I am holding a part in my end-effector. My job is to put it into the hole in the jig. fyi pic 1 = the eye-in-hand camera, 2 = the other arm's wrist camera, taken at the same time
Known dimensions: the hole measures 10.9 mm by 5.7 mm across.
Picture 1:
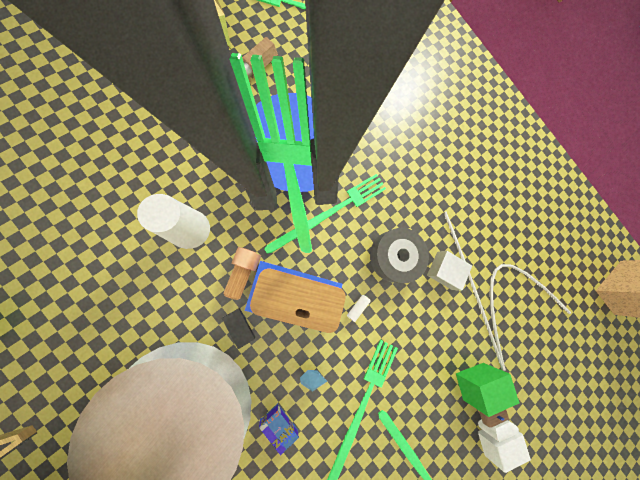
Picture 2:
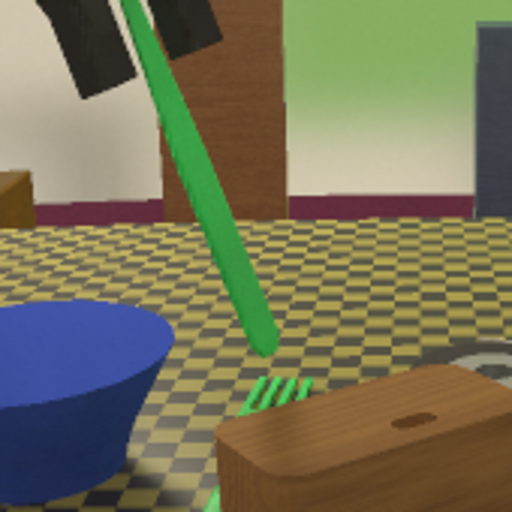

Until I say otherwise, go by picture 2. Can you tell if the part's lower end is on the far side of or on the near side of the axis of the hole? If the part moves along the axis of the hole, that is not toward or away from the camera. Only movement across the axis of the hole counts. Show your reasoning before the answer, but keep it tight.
Leading end at [270, 353], hole at [413, 420]
Gap along the axis ≈ 4.7 mm
Pushed straight in, it lands at [271, 372]
Its miss has a component of 53.7 px to the far side
Scale that way ≈ 1.68 px/mm
Offset = 53.7 / 1.68 = 32.0 mm
Answer: far side
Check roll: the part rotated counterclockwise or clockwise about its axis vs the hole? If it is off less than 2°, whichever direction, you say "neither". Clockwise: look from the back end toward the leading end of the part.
counterclockwise
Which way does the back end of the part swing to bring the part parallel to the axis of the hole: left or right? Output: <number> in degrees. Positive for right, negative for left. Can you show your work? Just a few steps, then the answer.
Leading end at [270, 353]
50 mm back along its center line: [191, 158]
If it were straight, that would be at [261, 145]
The difference has a component of 71.1 px left
At about 4.41 px/mm, that's 71.1 / 4.41 = 16.1 mm
Its back end leans asin(16.1 / 50) = 19° that way, so its leading end points right
Answer: 19
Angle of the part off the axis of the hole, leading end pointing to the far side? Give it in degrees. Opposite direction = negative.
-2
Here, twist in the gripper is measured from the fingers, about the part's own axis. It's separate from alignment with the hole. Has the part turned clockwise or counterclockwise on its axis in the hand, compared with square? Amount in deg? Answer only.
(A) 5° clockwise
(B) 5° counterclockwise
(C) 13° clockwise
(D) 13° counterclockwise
C
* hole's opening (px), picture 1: [302, 313]
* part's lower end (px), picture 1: [306, 251]
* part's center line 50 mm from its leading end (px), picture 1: [300, 220]
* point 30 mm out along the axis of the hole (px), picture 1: [307, 320]
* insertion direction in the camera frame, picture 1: [-0.17, 0.13, 0.98]
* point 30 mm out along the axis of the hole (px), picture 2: [412, 287]
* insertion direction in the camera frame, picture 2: [0.00, 0.91, 0.42]
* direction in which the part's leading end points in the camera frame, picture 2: [0.32, 0.86, 0.40]
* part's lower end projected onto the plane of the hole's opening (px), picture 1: [305, 252]
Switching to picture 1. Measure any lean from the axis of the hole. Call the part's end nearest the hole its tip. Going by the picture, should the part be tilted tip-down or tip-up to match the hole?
tip-up
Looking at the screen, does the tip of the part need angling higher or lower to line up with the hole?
Higher
